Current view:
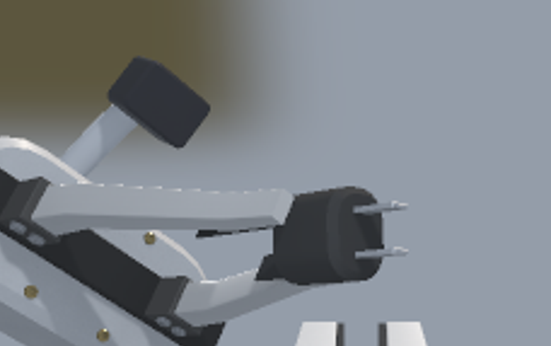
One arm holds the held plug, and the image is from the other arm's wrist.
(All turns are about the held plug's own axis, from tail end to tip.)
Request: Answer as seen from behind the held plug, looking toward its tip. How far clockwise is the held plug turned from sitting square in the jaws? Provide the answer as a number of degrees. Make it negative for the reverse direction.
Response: +29
